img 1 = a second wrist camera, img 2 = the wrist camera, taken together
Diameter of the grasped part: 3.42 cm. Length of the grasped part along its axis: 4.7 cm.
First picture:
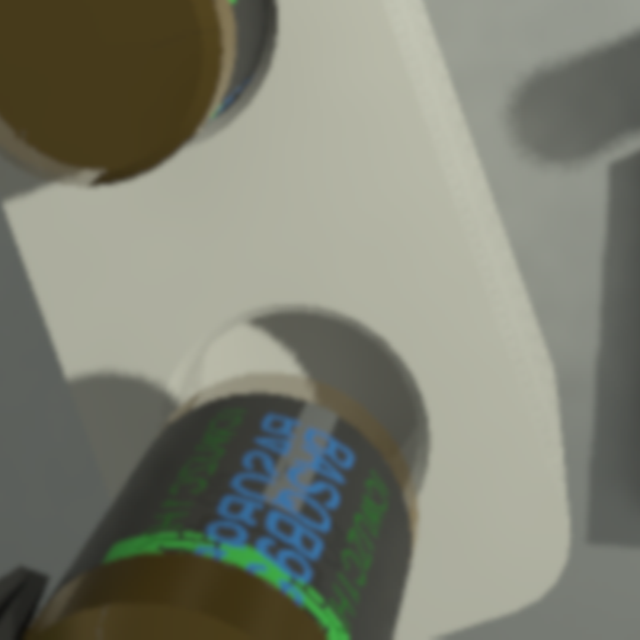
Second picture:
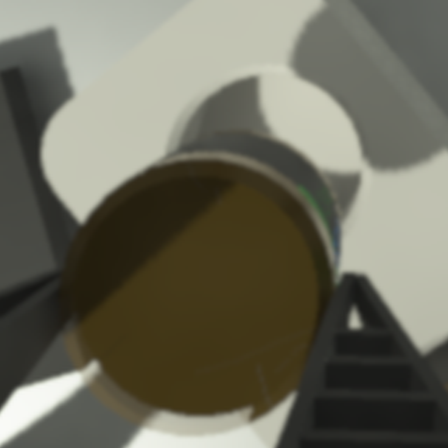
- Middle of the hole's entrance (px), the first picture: (293, 438)
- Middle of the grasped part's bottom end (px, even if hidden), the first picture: (282, 499)
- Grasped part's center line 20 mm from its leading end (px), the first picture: (236, 604)
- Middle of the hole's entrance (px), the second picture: (267, 168)
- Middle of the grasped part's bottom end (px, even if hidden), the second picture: (238, 234)
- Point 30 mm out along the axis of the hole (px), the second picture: (241, 203)
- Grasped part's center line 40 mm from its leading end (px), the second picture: (203, 286)
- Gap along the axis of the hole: 26 mm
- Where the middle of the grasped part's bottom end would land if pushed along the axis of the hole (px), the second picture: (262, 199)
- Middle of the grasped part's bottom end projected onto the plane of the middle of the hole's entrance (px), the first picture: (314, 404)
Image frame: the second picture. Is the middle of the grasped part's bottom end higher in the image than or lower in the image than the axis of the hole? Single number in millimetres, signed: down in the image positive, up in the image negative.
6
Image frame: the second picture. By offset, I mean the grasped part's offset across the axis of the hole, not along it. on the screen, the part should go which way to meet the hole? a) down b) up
b
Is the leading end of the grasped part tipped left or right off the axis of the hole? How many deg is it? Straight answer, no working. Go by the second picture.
Left, 3 degrees
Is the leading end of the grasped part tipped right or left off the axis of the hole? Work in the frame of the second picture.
Left
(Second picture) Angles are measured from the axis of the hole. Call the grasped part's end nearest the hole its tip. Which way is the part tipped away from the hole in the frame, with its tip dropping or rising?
dropping
